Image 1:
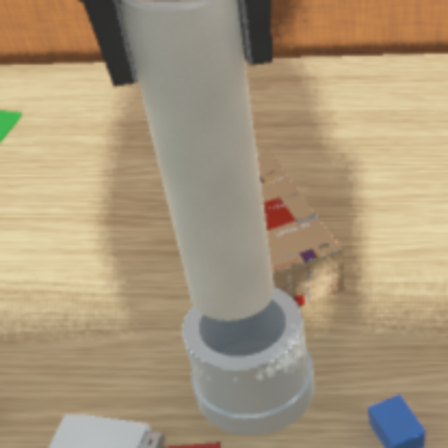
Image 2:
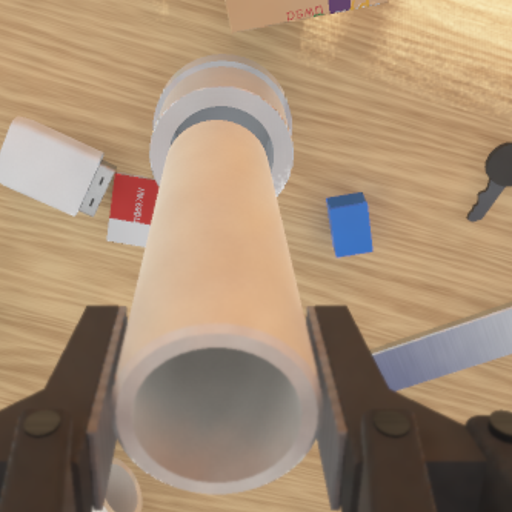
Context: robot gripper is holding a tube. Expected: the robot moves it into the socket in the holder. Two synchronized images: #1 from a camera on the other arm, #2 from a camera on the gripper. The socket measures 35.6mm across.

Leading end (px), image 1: x=232, y=291
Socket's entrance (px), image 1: x=242, y=323
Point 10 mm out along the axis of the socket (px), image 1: x=238, y=305
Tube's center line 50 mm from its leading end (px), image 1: x=211, y=176
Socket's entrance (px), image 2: x=221, y=156
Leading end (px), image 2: x=216, y=170
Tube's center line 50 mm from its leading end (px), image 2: x=216, y=240
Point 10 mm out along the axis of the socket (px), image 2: x=220, y=167
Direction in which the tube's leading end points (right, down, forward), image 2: [0.00, -0.37, 0.93]
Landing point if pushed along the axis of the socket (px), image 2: x=217, y=152
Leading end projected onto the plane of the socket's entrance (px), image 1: x=238, y=321

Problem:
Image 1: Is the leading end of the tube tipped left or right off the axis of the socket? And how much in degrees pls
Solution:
Left, 1 degree

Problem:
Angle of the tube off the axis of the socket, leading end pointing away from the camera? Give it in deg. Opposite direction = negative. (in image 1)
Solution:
-2

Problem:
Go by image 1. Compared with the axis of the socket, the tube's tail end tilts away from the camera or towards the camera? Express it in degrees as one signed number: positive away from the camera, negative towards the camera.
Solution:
2

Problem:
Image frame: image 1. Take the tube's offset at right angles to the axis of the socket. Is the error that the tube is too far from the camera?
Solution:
Yes

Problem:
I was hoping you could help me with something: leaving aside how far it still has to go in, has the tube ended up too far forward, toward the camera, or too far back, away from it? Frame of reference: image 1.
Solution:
back
